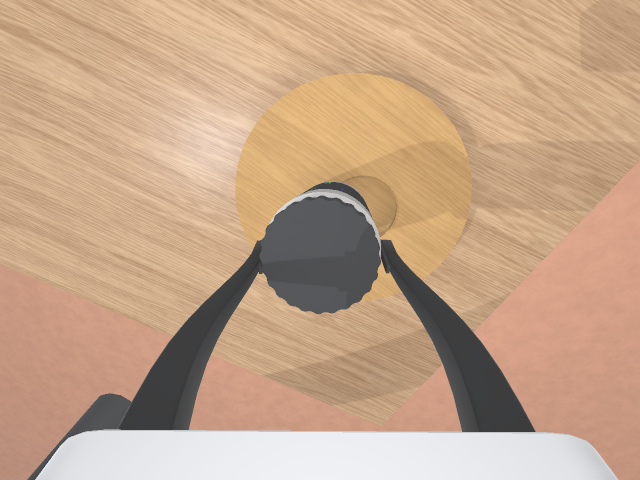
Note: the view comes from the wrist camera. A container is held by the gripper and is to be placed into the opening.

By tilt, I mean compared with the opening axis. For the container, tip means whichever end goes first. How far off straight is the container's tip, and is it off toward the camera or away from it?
9.6°, away from the camera

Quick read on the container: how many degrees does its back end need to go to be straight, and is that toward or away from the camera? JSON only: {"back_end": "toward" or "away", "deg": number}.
{"back_end": "away", "deg": 9.6}

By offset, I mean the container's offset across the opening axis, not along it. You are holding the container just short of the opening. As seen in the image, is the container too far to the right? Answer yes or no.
No

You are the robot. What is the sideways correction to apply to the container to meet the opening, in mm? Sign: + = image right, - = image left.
+27 mm
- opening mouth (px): (361, 212)
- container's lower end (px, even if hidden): (332, 217)
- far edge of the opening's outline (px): (358, 243)
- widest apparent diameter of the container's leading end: 67 px
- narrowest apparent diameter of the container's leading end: 65 px
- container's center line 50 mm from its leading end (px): (328, 228)
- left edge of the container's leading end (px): (299, 214)
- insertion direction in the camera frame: [0.12, -0.41, 0.90]
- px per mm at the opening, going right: 1.0

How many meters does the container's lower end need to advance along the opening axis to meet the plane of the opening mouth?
Unclear at this size: about 0.003 to 0.032 m. A closer look would settle it.
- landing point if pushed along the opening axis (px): (333, 210)
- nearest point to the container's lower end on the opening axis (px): (361, 218)
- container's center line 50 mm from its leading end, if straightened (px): (327, 239)
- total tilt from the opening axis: 9.6°
